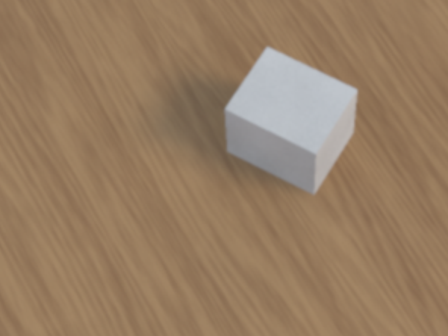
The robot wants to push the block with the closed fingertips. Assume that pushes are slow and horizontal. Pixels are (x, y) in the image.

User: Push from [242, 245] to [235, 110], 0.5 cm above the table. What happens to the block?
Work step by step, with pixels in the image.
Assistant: In the image, it goes mostly up.
The center of mass is at [290, 121]. Projected to the push's height, it's at [290, 134].
The push's line passes left of the center of mass.
Pushing up, left of the center of mass, turns it clockwise.
Answer: It slides, and turns clockwise by about 25° (seen from above).
